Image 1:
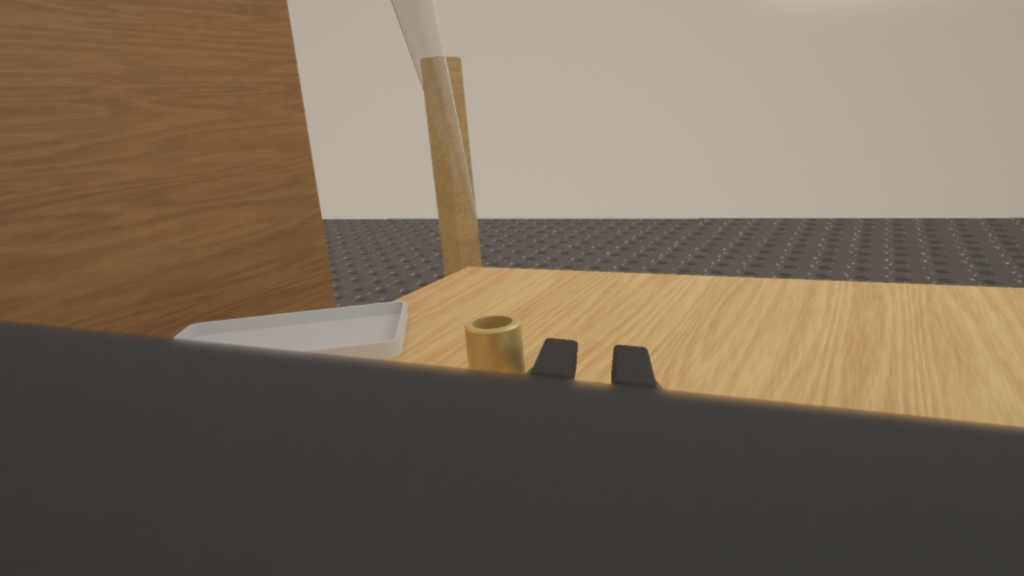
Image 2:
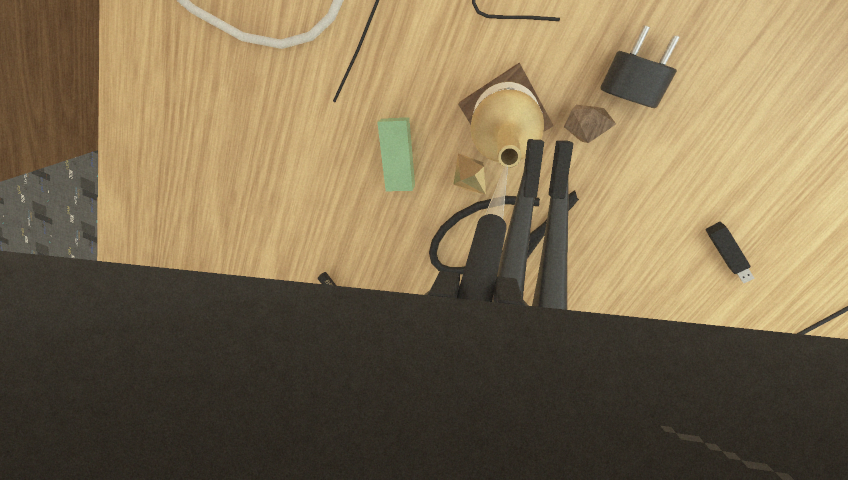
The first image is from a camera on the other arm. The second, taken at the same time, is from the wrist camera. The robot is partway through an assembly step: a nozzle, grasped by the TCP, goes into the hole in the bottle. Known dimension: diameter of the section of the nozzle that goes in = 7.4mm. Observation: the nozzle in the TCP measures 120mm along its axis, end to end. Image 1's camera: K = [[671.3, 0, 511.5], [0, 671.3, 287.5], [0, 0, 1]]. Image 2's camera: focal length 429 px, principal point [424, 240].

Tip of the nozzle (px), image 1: [473, 218]
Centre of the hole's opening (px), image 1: [492, 322]
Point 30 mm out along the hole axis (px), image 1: [477, 170]
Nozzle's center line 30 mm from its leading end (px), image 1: [430, 62]
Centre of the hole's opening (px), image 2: [509, 156]
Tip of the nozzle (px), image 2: [506, 165]
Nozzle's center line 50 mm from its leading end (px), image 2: [489, 236]
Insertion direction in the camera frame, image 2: [0.15, -0.45, 0.88]
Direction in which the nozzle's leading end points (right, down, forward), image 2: [0.26, -0.63, 0.73]
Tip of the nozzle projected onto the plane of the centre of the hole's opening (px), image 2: [505, 153]
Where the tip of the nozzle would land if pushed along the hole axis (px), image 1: [483, 320]
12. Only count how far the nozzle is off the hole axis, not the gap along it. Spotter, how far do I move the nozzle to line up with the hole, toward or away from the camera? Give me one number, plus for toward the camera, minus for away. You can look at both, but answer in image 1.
+2.0 mm
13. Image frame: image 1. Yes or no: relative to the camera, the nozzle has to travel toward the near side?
Yes
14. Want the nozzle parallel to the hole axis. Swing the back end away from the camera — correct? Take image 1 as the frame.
Yes
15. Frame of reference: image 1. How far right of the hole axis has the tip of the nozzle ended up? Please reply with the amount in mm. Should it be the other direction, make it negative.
-1.6
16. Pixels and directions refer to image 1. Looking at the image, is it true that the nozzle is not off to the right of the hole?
Yes
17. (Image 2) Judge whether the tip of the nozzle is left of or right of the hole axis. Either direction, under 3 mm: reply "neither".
neither
